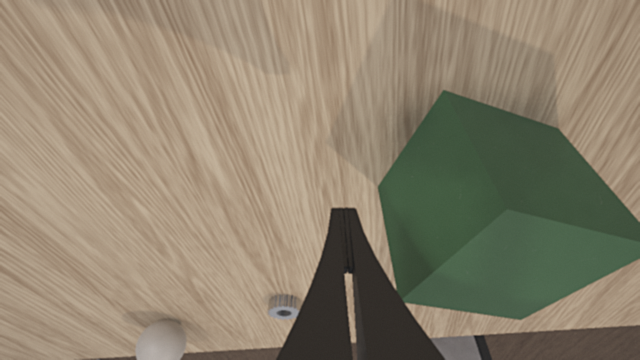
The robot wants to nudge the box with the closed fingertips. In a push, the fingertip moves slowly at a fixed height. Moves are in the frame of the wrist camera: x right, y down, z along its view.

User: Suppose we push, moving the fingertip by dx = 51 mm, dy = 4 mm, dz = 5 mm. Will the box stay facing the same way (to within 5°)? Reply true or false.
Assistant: false

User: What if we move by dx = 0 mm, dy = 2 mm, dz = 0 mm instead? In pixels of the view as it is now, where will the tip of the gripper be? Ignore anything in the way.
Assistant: (343, 215)

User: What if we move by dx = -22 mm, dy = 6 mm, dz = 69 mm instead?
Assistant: (297, 209)

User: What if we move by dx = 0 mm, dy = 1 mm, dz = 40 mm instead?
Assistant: (337, 205)

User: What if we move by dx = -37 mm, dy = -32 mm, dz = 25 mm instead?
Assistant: (254, 133)

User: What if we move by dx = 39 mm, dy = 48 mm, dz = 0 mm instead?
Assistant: (449, 342)

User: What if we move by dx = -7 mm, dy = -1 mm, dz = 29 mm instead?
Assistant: (323, 202)

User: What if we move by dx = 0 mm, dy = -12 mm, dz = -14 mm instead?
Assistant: (346, 176)

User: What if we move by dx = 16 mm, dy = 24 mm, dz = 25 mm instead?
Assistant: (375, 259)
